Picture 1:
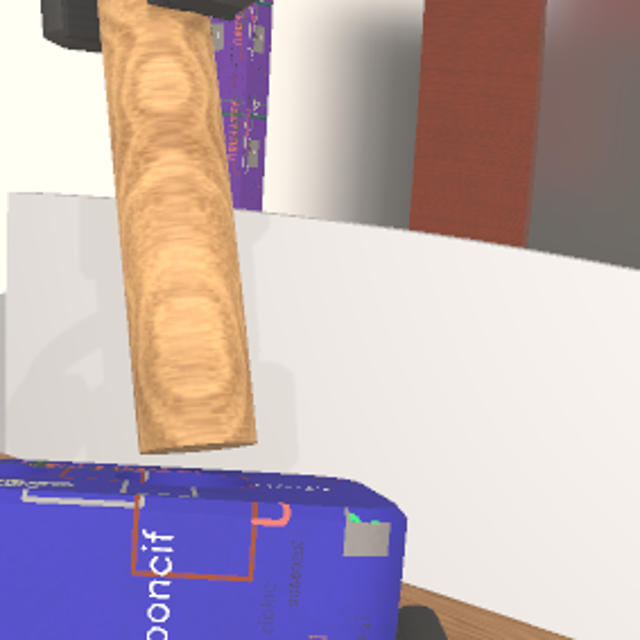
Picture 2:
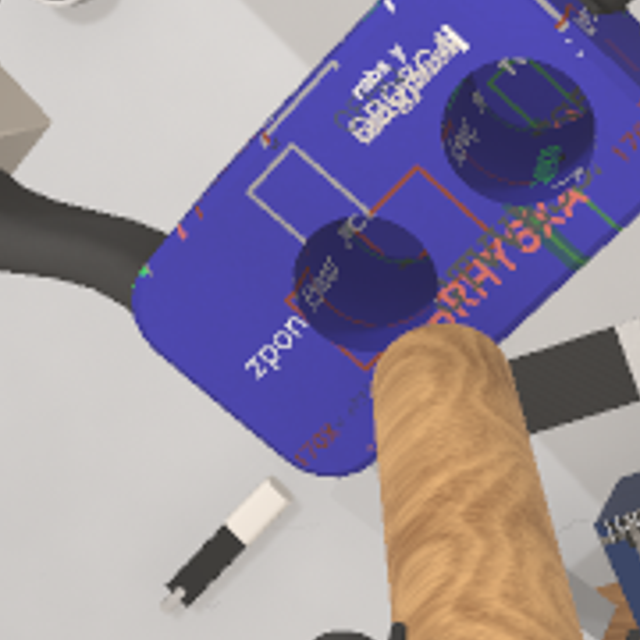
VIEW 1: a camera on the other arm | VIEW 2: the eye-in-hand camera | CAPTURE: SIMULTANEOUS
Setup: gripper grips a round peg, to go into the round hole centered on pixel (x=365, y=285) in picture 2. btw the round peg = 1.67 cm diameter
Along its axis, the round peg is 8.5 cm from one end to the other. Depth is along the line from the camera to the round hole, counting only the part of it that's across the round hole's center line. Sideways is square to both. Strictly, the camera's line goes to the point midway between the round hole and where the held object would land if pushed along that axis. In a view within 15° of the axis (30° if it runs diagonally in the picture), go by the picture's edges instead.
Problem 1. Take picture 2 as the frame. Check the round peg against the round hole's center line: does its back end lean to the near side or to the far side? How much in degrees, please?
4° to the near side
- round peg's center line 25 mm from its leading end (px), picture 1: [181, 275]
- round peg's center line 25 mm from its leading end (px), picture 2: [460, 488]
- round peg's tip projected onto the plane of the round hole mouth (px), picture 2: [445, 377]
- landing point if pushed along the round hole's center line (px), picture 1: [197, 468]
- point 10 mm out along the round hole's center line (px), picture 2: [350, 318]
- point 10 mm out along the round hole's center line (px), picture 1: [188, 399]
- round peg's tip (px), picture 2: [442, 387]

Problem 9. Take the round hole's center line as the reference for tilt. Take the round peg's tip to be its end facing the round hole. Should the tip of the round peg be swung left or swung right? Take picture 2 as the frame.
It should be swung right.

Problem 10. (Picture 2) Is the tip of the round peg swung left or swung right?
It's swung left.

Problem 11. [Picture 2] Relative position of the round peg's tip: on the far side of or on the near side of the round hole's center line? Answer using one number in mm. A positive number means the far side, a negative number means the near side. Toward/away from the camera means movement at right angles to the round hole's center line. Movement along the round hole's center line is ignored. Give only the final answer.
+7.8

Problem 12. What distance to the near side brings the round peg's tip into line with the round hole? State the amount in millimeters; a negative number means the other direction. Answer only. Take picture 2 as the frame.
+7.8
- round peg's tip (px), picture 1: [198, 448]

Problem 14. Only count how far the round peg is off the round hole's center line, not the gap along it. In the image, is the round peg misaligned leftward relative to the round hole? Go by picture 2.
No

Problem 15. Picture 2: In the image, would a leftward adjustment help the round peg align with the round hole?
Yes
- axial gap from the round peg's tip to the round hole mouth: 2.9 mm
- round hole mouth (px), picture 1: [184, 479]
